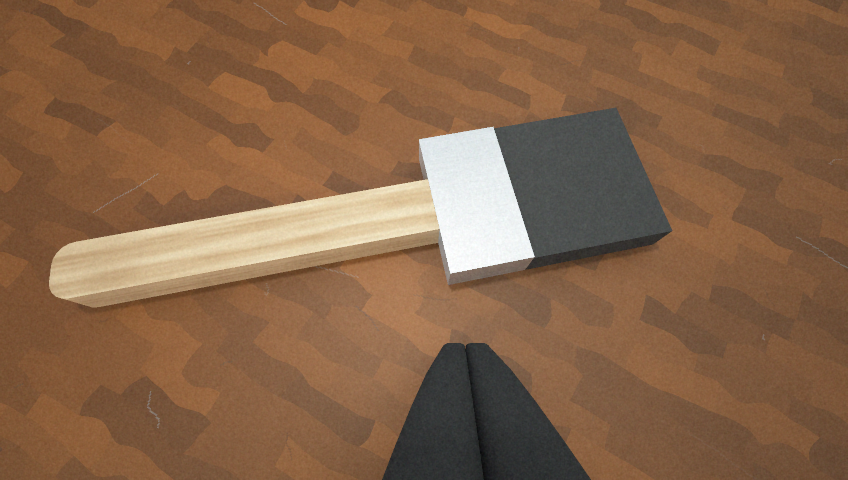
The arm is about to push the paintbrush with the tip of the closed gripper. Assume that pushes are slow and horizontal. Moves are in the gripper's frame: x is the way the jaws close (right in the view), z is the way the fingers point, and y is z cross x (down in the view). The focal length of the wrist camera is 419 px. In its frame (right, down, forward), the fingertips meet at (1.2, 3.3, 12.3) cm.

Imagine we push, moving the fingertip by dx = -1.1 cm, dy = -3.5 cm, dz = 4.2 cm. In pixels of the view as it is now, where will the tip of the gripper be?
(427, 188)

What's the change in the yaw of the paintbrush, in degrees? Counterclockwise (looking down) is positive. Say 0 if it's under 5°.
14
